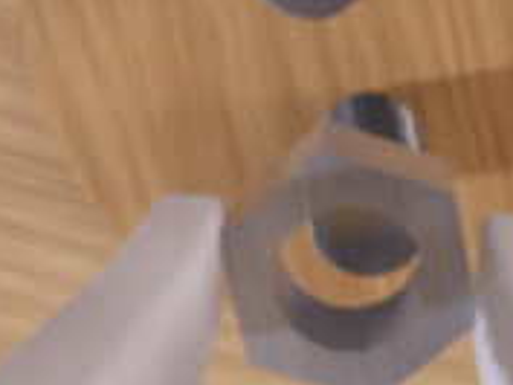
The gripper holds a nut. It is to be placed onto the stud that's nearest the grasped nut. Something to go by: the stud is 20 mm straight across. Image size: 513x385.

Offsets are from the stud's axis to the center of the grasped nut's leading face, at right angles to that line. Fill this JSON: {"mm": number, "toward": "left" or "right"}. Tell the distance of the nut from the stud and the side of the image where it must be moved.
{"mm": 2.8, "toward": "right"}
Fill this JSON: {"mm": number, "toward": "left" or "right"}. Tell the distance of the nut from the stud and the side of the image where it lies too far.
{"mm": 2.8, "toward": "left"}
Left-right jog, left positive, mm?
-2.8 mm
